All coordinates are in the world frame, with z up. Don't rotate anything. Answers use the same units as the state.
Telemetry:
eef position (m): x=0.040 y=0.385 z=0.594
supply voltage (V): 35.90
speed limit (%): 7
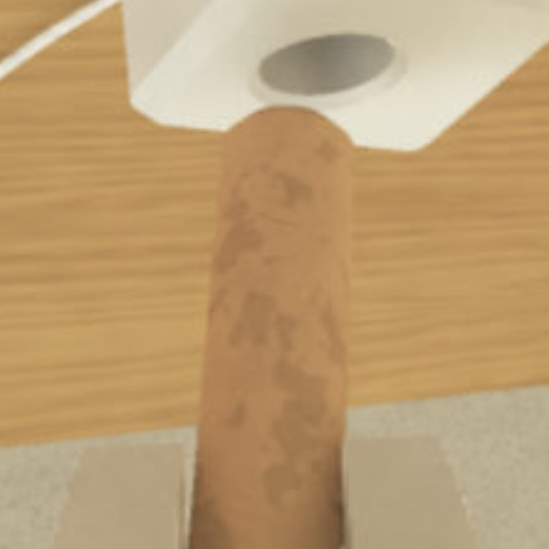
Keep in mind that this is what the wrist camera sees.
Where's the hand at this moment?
x=0.040 y=0.385 z=0.594
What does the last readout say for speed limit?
7%
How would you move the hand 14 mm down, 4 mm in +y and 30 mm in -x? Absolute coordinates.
x=0.010 y=0.389 z=0.580
